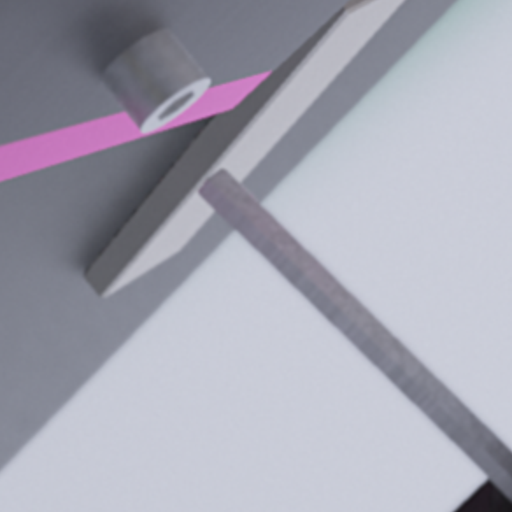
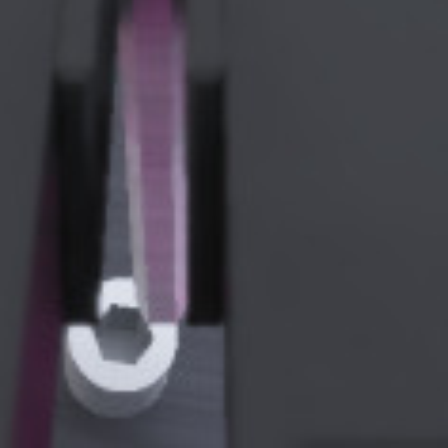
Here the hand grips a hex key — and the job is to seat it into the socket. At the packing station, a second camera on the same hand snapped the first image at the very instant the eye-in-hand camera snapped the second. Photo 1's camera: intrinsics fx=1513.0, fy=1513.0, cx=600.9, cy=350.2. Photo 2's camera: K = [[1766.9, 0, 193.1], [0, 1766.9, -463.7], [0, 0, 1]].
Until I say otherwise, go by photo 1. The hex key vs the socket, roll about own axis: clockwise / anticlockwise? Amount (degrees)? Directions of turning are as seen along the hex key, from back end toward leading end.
7° anticlockwise

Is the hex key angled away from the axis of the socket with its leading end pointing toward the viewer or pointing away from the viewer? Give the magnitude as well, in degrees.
3° away

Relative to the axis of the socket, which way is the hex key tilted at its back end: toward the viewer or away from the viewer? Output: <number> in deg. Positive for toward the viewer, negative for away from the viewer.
3

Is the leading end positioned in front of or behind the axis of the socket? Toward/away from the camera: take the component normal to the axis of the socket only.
Behind

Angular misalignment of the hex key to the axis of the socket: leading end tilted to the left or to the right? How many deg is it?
6° left

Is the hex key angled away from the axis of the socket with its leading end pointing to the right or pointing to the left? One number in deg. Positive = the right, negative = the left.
-6
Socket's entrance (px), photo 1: (176, 105)
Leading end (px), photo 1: (211, 180)
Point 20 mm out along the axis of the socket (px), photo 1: (324, 286)
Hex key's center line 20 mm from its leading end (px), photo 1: (375, 341)
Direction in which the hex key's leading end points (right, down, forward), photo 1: [-0.71, -0.70, -0.05]
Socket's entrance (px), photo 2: (123, 334)
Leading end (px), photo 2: (162, 302)
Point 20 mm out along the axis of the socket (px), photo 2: (152, 214)
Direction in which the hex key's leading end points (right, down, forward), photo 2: [0.00, 0.70, 0.71]
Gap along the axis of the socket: 7 mm
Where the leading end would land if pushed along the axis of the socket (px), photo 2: (152, 338)
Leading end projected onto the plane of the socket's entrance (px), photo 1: (161, 120)
